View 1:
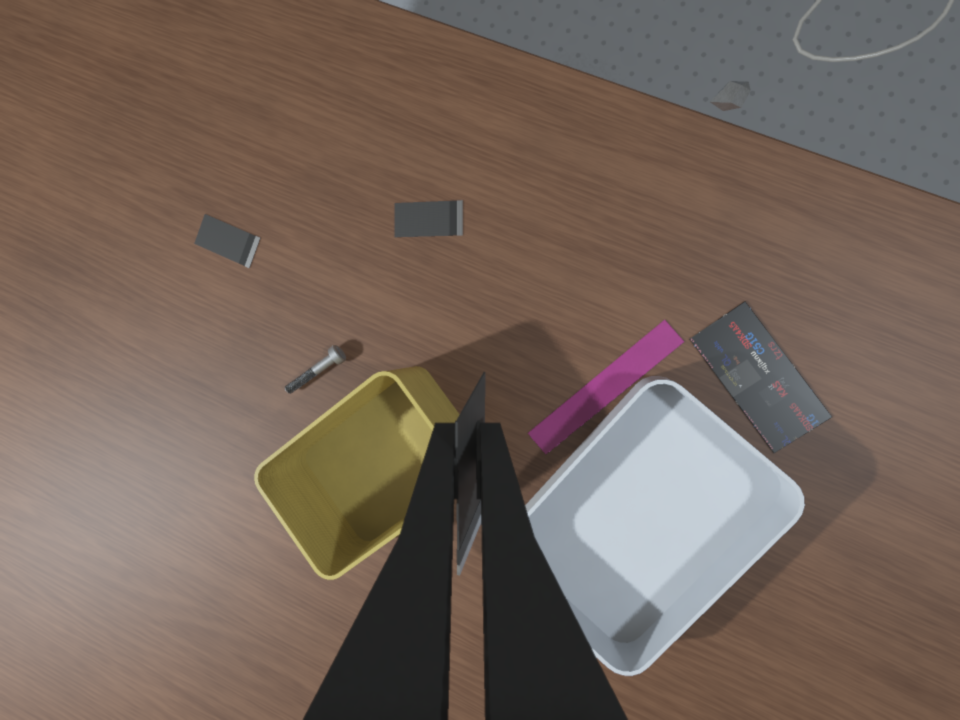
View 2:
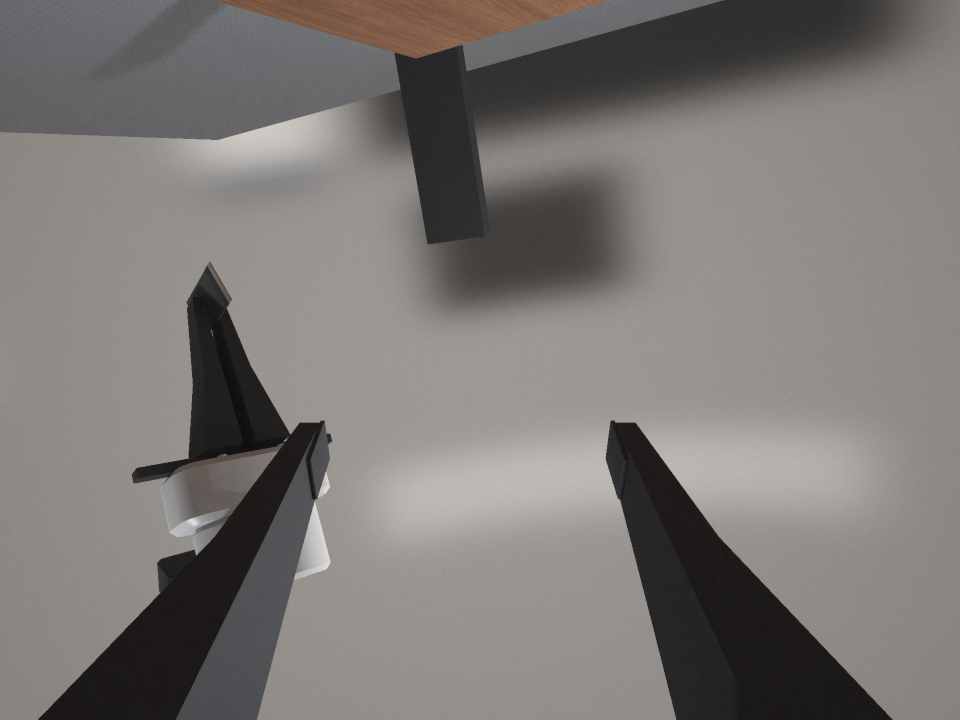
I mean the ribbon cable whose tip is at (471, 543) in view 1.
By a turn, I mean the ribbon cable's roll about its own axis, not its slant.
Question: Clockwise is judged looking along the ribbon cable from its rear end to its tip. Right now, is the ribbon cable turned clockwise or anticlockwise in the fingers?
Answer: Clockwise
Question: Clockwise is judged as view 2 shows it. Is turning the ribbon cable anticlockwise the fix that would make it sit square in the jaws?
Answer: No
